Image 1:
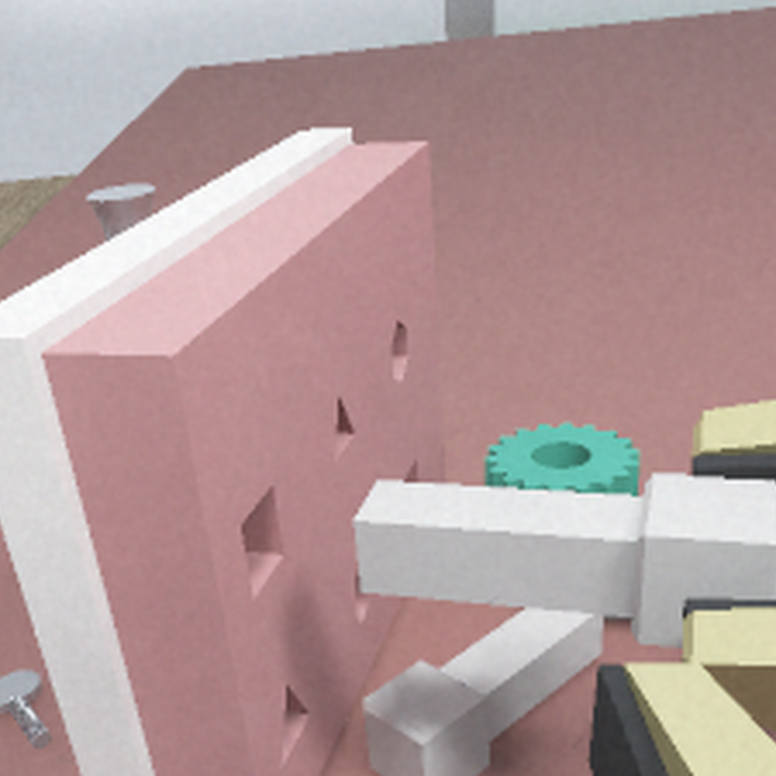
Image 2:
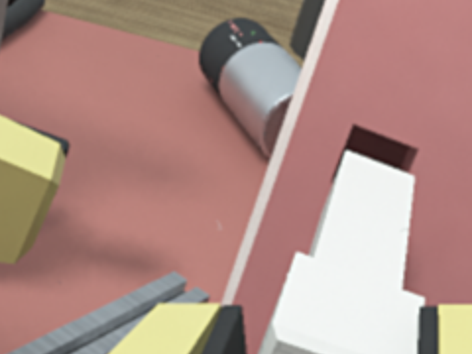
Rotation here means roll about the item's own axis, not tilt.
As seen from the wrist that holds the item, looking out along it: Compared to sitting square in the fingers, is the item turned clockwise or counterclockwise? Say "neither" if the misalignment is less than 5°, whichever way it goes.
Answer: Clockwise

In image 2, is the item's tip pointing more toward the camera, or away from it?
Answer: Away

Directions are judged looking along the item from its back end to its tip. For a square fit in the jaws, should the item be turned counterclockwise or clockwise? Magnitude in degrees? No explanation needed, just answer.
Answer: 22° counterclockwise

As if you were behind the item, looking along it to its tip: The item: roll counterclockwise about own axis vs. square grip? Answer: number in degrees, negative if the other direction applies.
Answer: -22

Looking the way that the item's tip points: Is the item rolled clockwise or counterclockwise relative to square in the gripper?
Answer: Clockwise
